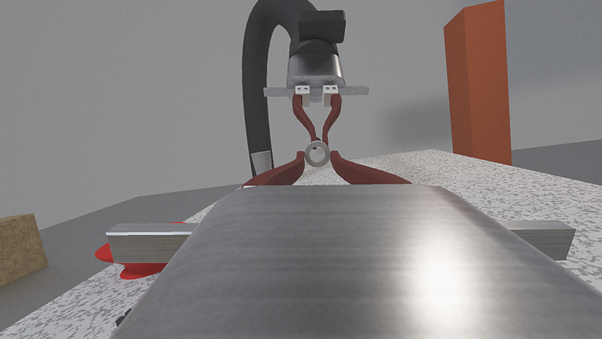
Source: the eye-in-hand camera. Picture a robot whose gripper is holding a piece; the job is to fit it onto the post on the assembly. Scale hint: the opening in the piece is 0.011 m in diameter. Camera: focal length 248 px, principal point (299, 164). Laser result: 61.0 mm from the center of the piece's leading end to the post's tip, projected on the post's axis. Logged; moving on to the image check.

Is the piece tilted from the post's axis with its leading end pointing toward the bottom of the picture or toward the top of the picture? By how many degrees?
Unclear from this view: somewhere between 23.0° up and 14.0° down. I'd look again from closer, or from another side.

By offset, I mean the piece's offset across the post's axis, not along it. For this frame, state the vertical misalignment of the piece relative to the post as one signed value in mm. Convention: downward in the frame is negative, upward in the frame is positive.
+6.4 mm

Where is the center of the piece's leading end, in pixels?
(316, 153)

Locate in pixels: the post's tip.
(320, 150)

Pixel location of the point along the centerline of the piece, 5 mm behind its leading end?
(317, 154)

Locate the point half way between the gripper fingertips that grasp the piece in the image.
(317, 155)

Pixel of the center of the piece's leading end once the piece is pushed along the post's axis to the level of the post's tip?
(313, 144)

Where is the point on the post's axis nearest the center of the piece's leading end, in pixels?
(326, 162)
